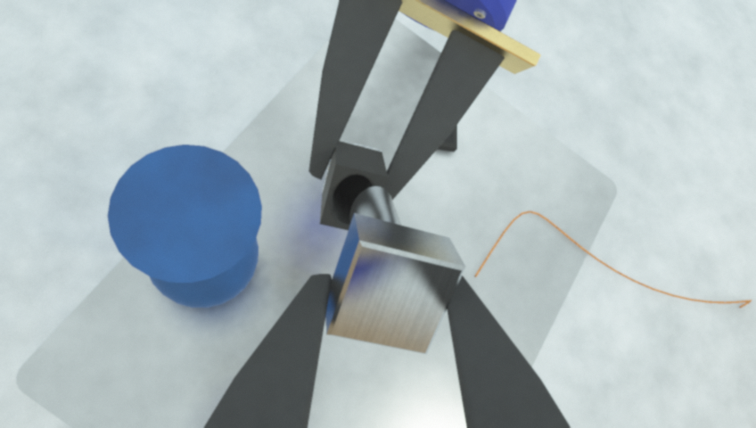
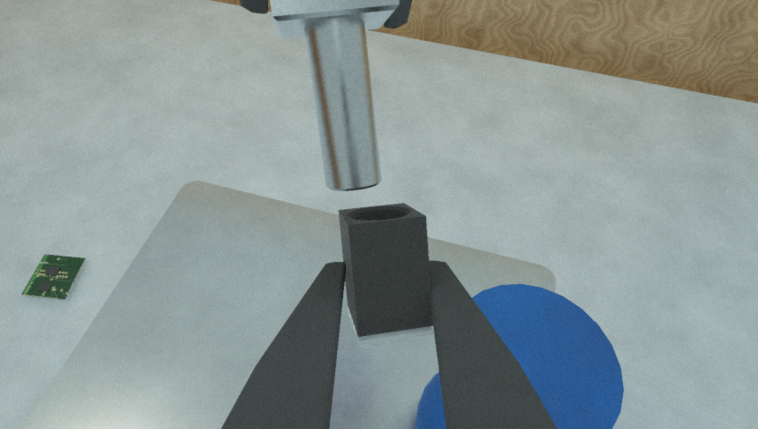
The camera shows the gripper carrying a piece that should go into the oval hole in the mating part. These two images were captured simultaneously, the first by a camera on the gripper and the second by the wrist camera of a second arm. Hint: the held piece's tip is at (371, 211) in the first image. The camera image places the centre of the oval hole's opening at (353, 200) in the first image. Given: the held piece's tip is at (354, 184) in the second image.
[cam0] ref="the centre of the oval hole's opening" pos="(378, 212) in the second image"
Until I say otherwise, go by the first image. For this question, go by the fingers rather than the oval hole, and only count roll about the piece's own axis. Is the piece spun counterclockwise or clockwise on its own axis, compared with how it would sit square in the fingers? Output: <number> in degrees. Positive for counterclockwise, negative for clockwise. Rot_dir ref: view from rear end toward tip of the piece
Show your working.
Across its tip, its midline runs from (353, 206) to (388, 216)
Square in the fingers, that would run from (352, 212) to (389, 210)
So it's rolled about 19° clockwise
Final answer: -19

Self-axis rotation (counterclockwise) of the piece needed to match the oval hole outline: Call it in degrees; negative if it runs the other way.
3

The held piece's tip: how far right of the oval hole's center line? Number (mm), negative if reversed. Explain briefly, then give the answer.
Tip at (371, 211), oval hole at (353, 200)
Gap along the axis ≈ 9.1 mm
Pushed straight in, it lands at (370, 202)
Its miss has a component of 16.5 px right
Scale that way ≈ 2.47 px/mm
Offset = 16.5 / 2.47 = 6.7 mm
Final answer: 6.7

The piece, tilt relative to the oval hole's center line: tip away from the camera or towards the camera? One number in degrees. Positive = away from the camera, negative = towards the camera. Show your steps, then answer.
If it were straight, the piece would be seen about 25° from end-on
It's seen about 24° from end-on
Its rear end leans 25 - 24 = 1° towards the camera, so its tip points away from the camera
Final answer: 1

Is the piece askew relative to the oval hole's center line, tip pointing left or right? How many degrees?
left, 3°

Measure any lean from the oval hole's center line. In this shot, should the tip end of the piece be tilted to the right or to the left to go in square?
It should be tilted to the right.
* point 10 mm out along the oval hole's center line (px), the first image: (354, 211)
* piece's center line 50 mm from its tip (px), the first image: (389, 277)
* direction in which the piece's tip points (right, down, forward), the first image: [-0.12, -0.40, 0.91]
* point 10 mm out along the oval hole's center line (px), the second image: (376, 179)
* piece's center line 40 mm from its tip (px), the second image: (336, 39)
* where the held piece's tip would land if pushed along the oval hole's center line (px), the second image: (357, 215)

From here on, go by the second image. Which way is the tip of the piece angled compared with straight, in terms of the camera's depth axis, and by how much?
Away from the camera, 2°
